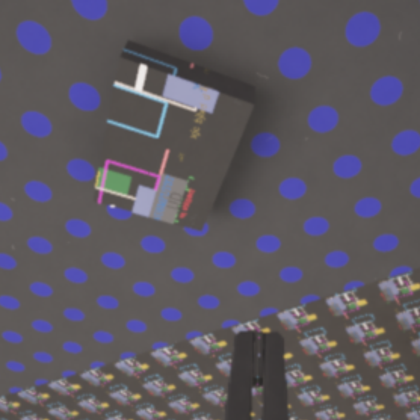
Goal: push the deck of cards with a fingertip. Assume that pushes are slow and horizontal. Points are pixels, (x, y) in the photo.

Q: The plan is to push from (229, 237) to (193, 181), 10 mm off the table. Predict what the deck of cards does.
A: It slides, and turns clockwise by about 15° (seen from above).
